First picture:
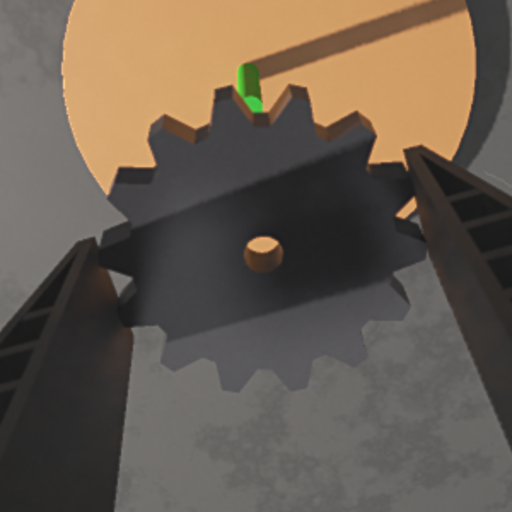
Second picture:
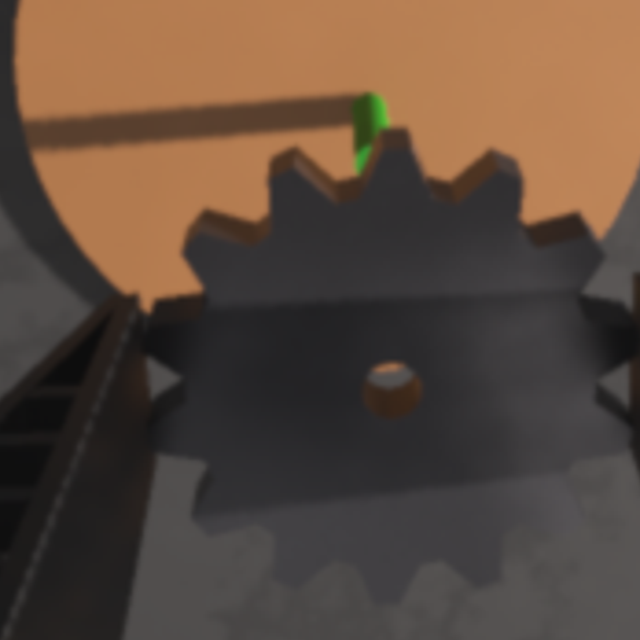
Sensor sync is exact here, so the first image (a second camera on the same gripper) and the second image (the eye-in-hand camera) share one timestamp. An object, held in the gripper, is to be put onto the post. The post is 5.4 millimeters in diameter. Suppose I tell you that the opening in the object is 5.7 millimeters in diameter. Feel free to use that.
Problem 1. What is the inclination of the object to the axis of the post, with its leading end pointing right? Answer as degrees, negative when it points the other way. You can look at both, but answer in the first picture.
0.0
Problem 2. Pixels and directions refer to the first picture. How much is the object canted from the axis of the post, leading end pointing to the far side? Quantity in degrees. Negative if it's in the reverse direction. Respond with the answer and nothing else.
-0.1
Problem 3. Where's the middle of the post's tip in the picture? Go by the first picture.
(250, 108)
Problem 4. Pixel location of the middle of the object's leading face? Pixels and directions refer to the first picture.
(261, 235)
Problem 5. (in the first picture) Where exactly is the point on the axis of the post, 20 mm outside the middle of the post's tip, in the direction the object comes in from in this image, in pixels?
(253, 137)
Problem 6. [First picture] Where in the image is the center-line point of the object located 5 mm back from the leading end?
(263, 249)
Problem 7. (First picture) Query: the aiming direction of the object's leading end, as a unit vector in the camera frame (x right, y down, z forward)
[-0.04, -0.40, 0.91]
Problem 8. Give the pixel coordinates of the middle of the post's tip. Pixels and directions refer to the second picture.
(373, 164)
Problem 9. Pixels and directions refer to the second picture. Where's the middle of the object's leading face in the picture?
(389, 361)
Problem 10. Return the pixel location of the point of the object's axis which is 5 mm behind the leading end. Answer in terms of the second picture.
(391, 382)
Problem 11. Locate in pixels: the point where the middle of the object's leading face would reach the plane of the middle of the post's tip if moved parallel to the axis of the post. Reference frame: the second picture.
(372, 164)
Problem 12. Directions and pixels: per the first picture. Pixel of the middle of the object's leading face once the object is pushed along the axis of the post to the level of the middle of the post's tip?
(251, 108)
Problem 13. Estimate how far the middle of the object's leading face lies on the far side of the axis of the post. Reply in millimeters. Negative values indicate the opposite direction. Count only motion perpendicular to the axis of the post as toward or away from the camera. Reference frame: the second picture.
0.0
